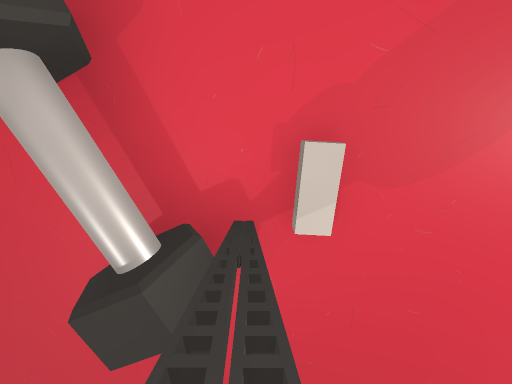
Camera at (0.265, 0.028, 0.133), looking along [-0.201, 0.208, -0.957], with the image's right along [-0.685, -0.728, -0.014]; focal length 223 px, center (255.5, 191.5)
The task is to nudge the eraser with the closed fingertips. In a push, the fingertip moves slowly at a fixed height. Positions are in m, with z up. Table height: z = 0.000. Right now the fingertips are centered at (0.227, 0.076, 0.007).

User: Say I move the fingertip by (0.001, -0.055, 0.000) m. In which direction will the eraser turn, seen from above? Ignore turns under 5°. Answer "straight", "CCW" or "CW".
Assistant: CW

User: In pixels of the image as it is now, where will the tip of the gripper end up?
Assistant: (312, 165)

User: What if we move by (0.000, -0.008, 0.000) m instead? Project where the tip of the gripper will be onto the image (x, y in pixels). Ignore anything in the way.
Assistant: (252, 218)
